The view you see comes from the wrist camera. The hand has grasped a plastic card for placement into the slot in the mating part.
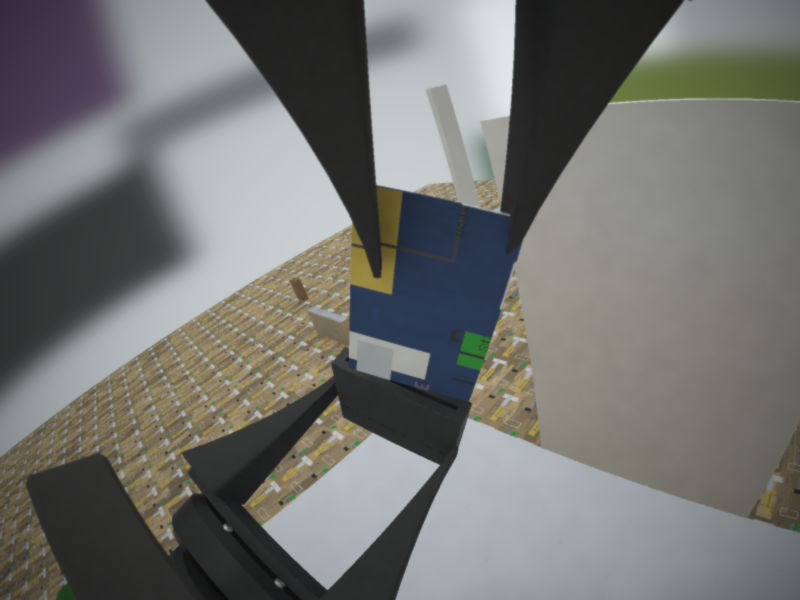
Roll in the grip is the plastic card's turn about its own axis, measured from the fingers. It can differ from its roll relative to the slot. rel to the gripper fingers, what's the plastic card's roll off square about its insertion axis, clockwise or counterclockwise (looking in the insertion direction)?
clockwise
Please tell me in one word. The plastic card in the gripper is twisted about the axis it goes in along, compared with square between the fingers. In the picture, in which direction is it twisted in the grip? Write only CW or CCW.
CW
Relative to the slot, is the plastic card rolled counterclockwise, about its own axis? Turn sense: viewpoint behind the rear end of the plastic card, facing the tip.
yes
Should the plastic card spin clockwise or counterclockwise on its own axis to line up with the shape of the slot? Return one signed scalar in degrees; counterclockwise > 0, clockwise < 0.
-12
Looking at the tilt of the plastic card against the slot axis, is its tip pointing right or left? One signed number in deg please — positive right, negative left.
-5
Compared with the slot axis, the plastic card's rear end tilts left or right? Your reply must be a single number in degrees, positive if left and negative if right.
-5
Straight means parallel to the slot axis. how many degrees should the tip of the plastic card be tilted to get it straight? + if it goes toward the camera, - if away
-6°
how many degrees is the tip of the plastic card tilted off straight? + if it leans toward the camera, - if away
+6°
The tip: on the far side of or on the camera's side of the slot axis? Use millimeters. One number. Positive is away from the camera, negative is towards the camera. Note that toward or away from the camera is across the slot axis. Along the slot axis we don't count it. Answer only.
-2.0
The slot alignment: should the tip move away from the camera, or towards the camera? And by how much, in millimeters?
away, 2.0 mm
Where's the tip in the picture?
[408, 384]
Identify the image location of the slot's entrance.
[399, 383]
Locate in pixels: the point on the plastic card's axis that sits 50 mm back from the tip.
[423, 293]
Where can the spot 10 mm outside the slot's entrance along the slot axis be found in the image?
[399, 369]
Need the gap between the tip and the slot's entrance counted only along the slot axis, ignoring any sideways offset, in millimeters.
1.9 mm
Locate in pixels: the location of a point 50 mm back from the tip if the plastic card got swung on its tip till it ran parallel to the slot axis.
[411, 302]
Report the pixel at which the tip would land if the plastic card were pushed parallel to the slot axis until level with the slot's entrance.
[408, 387]
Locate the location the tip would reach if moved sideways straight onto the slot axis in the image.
[399, 380]
